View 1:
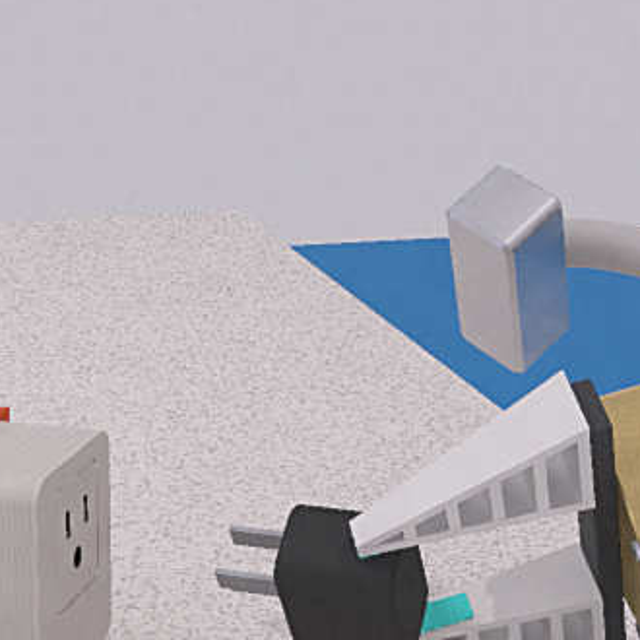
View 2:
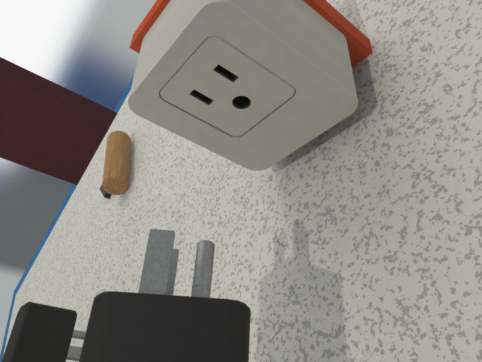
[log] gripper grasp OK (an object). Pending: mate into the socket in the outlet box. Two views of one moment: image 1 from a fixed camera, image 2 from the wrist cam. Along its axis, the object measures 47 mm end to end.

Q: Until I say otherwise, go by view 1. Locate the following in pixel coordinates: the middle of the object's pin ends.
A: (228, 567)

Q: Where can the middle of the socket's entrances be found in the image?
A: (77, 535)

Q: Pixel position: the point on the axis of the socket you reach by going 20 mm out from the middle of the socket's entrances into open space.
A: (149, 543)

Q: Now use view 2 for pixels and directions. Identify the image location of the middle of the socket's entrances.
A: (226, 93)

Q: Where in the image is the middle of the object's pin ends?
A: (184, 241)

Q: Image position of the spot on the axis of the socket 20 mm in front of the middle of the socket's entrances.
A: (223, 144)

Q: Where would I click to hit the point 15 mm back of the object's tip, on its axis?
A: (177, 297)

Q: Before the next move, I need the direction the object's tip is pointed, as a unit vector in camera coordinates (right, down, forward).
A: [0.05, -0.86, 0.51]

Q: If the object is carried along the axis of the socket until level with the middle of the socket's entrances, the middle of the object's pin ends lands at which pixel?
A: (198, 115)

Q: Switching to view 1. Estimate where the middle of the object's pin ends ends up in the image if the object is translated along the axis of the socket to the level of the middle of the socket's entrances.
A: (57, 549)

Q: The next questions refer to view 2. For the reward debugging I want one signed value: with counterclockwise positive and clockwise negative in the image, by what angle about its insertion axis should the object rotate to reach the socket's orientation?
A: -36°

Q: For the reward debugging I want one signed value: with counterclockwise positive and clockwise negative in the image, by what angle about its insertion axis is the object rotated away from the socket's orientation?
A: 36°

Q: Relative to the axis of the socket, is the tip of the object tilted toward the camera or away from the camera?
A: toward

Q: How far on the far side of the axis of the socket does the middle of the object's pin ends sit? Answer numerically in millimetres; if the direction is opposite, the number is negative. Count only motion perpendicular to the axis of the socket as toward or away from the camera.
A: 11.2

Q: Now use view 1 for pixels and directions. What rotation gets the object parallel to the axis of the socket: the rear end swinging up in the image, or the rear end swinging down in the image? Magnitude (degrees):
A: up, 1°

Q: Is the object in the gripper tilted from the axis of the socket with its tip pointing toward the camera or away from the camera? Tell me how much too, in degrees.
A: away, 3°

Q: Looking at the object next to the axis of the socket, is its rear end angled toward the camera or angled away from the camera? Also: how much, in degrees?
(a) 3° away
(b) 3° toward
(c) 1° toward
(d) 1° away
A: b
